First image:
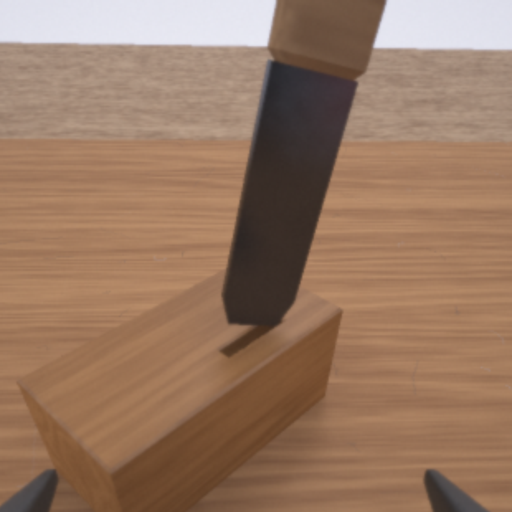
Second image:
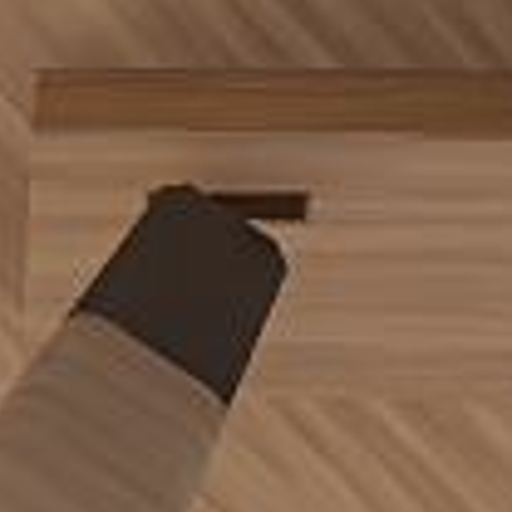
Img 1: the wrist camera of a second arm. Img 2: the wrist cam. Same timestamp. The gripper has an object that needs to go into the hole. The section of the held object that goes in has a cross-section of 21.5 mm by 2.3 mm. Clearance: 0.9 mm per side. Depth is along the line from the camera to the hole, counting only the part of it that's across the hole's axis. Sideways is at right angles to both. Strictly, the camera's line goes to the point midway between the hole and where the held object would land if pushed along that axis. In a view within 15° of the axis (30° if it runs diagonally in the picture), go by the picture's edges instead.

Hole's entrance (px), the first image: [252, 334]
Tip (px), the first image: [252, 324]
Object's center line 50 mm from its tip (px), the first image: [299, 131]
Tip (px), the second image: [231, 215]
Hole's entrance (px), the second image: [228, 208]
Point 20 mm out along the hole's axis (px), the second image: [242, 254]
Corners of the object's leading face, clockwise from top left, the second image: [191, 183], [276, 240], [271, 247], [187, 190]
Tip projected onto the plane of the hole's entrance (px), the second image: [229, 207]
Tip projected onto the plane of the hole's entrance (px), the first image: [252, 334]

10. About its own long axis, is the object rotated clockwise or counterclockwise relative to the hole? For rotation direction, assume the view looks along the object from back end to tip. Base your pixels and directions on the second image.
Clockwise

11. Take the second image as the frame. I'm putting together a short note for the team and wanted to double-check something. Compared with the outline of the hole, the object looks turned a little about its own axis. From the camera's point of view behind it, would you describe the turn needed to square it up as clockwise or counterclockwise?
Counterclockwise

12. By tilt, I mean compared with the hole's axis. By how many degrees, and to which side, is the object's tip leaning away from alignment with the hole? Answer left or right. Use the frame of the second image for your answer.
15 degrees, right
